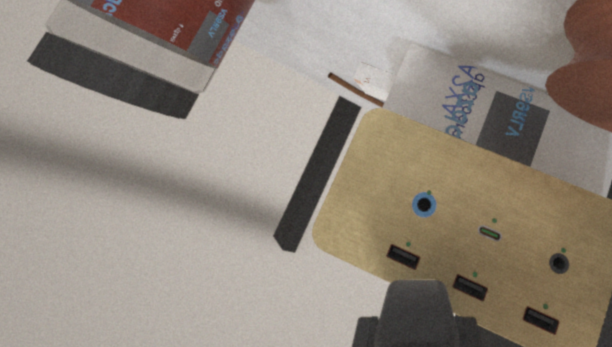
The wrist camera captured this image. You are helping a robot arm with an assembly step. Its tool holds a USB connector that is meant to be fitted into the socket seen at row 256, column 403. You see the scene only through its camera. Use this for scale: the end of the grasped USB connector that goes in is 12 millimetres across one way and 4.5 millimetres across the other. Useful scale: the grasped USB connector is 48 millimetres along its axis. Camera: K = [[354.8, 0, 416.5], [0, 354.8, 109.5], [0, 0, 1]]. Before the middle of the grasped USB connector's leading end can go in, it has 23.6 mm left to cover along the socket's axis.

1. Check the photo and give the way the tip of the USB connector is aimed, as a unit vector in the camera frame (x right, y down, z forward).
[0.00, 0.19, 0.98]
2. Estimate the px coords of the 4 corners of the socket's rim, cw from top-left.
x=391, y=244, x=419, y=257, x=415, y=269, x=386, y=256
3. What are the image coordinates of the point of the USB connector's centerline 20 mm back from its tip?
x=417, y=308
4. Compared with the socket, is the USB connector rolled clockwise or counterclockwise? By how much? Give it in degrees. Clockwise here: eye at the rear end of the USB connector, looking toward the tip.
23 degrees counterclockwise
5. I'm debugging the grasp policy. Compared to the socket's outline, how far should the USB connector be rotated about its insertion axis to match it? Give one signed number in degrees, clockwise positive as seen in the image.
23°
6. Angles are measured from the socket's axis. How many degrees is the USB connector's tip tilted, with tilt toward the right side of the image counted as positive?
-3°
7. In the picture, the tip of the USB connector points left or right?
left
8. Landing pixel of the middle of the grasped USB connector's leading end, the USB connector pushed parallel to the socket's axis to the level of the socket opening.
x=420, y=269
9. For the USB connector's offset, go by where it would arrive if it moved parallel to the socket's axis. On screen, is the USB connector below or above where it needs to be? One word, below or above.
below
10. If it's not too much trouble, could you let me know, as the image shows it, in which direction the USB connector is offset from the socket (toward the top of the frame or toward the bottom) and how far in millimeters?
Toward the bottom of the frame, 5 mm
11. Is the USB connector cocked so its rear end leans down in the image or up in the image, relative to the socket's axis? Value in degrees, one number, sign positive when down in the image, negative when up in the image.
1
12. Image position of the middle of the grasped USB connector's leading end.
x=417, y=286
